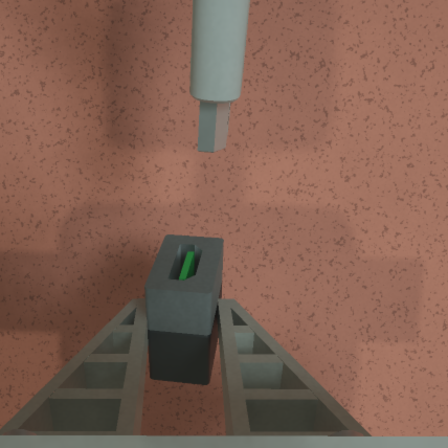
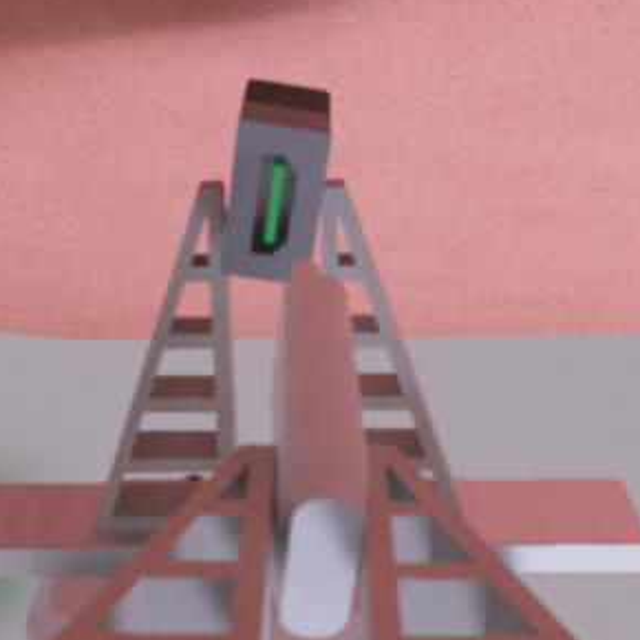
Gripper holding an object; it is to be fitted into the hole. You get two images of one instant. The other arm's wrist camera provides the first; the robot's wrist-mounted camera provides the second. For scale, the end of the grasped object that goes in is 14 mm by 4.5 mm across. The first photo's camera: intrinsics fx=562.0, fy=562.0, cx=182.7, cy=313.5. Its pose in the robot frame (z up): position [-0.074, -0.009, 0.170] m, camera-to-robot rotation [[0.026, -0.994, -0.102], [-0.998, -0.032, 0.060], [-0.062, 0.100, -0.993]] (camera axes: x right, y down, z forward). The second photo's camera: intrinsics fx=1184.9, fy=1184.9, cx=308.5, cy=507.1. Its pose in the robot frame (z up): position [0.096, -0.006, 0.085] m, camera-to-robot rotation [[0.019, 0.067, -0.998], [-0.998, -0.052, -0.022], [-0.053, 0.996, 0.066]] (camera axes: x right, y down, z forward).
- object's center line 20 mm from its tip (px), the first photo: (222, 7)
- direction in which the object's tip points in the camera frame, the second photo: [-0.03, -0.61, 0.79]
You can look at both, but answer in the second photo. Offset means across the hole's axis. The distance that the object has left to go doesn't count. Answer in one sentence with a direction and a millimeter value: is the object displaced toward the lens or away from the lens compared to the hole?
It is displaced 3.8 mm away from the lens.
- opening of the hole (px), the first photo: (186, 261)
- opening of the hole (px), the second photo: (274, 206)
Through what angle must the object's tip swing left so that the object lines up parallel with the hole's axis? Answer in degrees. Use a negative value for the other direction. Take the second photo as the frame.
-3
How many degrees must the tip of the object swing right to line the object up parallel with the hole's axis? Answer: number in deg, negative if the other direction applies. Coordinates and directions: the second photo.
3
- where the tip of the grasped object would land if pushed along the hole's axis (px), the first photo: (211, 271)
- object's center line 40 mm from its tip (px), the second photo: (317, 508)
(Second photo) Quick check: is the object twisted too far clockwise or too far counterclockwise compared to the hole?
counterclockwise
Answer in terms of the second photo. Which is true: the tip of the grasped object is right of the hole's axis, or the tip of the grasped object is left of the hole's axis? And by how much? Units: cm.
right, 0.52 cm
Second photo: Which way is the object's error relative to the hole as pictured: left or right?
Right
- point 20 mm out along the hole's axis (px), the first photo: (186, 168)
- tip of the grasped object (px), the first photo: (214, 136)
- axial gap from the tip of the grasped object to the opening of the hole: 2.72 cm
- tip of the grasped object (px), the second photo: (306, 312)
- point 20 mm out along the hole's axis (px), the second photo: (268, 259)
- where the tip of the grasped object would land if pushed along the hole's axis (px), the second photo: (308, 234)
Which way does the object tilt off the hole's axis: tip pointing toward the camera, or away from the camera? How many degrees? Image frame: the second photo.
toward, 4°
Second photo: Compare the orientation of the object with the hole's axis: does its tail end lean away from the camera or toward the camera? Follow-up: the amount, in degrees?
away, 4°
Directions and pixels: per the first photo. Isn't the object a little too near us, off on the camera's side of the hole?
Yes
